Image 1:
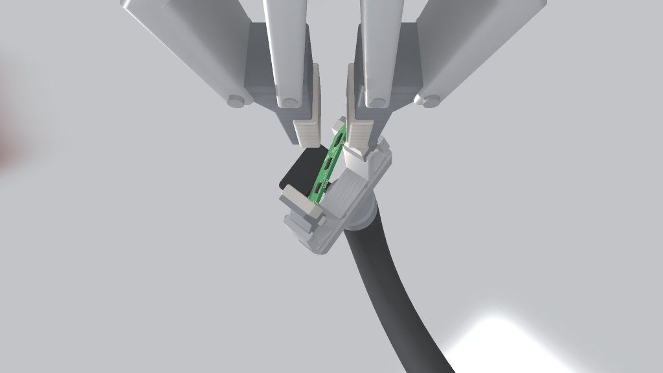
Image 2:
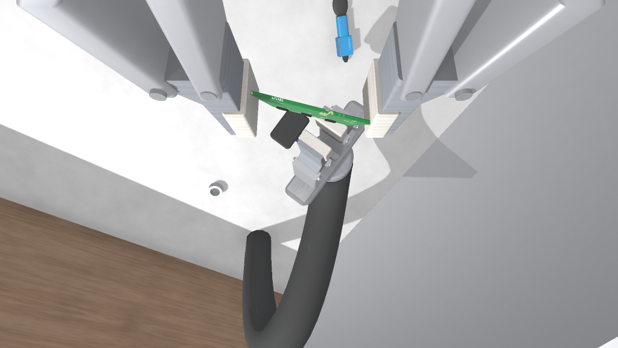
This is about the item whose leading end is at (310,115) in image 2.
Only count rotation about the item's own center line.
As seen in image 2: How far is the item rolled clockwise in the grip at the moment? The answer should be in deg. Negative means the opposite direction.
14

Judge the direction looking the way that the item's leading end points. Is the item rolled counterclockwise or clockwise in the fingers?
Clockwise

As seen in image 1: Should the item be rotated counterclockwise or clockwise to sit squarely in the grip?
Clockwise

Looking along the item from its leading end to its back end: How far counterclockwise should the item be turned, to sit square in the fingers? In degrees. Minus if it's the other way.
-14
